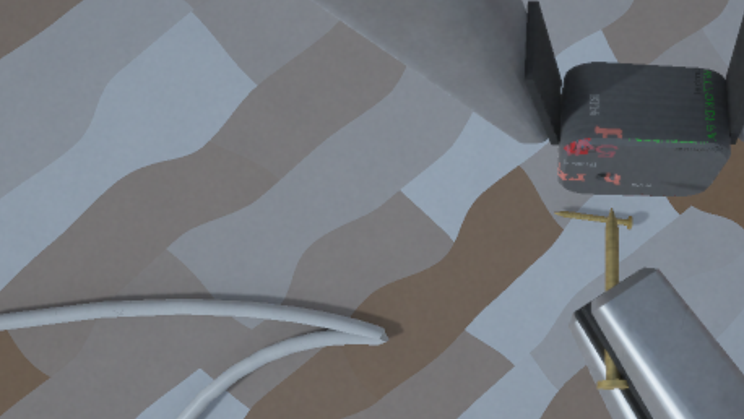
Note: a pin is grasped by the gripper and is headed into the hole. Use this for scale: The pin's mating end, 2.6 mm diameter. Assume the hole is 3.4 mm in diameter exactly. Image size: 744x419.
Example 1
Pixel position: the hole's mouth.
[606, 176]
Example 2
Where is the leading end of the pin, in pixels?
[611, 208]
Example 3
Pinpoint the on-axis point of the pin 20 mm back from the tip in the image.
[612, 315]
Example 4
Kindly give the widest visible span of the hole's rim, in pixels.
17
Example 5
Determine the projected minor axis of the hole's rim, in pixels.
6
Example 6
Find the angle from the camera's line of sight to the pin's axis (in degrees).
71
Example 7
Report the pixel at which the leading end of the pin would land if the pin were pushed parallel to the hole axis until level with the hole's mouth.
[611, 175]
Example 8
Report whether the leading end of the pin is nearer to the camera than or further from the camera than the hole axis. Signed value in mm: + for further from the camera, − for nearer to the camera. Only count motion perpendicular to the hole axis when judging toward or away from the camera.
-0.8
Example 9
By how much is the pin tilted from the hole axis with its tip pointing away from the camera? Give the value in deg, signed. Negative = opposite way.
0
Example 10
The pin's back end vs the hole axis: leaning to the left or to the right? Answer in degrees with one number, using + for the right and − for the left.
0
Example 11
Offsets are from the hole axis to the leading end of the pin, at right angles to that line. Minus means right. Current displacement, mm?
-0.9 mm
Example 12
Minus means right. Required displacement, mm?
0.9 mm
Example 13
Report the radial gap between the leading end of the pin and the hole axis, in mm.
1.3
